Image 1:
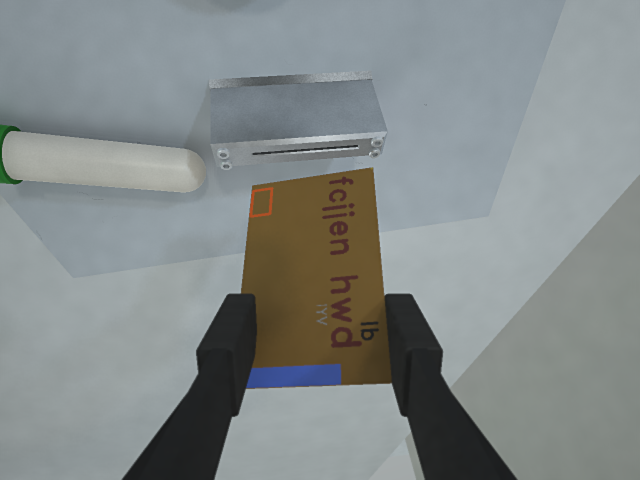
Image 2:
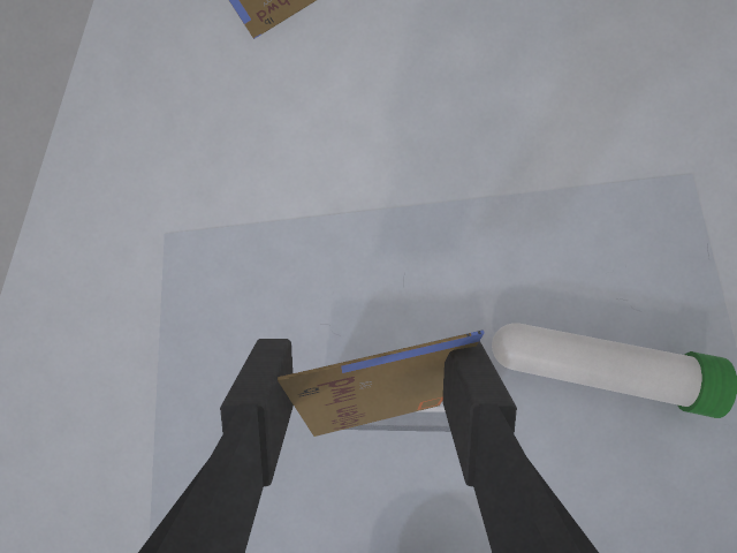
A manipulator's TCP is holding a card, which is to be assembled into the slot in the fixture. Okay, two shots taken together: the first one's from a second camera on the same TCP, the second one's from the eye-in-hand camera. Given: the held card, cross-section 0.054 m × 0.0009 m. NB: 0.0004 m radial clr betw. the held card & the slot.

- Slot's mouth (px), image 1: (306, 150)
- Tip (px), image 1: (310, 176)
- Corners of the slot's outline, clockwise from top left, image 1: (253, 153), (357, 145), (356, 148), (254, 156)
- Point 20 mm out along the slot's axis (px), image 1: (311, 181)
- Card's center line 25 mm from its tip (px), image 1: (310, 226)
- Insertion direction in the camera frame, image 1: [-0.14, -0.86, 0.49]
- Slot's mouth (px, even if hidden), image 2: (382, 394)
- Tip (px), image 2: (377, 420)
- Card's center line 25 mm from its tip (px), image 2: (378, 407)
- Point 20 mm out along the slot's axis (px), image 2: (377, 384)
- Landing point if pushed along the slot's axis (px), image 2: (385, 432)
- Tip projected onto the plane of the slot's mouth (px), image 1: (302, 124)
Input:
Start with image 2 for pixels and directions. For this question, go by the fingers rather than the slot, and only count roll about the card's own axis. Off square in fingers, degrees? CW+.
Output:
-13.4°
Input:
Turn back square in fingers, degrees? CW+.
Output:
+13.4°
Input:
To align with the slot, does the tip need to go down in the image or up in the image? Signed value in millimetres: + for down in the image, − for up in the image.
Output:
-18
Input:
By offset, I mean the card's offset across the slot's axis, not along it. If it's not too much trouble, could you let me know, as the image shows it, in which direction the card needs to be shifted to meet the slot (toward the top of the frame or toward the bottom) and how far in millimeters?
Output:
Toward the top of the frame, 18 mm
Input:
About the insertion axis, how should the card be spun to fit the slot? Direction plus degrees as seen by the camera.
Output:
CW 15.8°
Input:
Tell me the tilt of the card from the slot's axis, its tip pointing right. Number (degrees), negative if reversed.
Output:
-8.0
